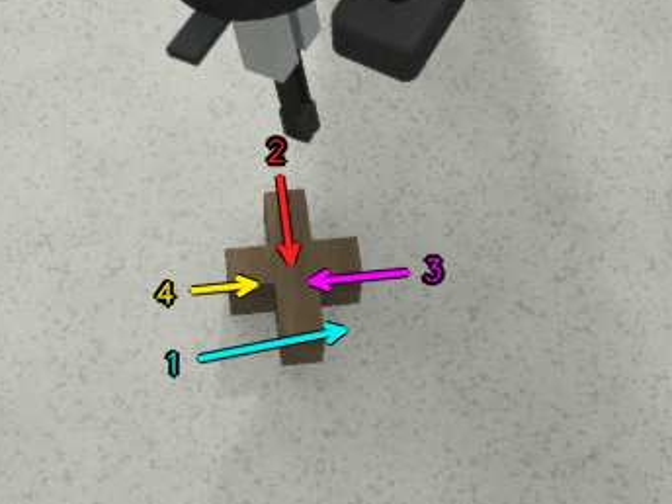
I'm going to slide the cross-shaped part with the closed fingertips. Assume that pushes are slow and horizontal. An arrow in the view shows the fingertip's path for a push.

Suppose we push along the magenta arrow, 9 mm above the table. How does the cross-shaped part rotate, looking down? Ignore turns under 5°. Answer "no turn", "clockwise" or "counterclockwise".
no turn
